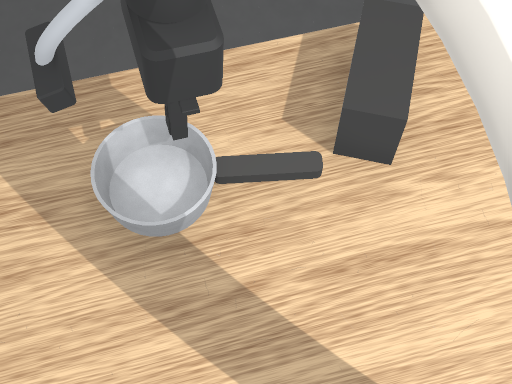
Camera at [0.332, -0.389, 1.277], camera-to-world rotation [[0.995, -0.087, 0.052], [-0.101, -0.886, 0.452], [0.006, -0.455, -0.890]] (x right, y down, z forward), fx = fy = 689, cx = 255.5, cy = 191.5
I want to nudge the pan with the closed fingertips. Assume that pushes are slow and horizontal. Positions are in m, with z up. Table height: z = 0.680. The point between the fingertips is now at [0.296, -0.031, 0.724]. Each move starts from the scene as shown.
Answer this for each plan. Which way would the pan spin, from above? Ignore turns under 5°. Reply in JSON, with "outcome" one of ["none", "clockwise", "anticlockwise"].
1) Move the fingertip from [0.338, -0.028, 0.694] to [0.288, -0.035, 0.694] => {"outcome": "anticlockwise"}
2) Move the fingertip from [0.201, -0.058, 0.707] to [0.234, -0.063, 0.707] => {"outcome": "none"}
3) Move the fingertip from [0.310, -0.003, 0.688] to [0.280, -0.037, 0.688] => {"outcome": "anticlockwise"}
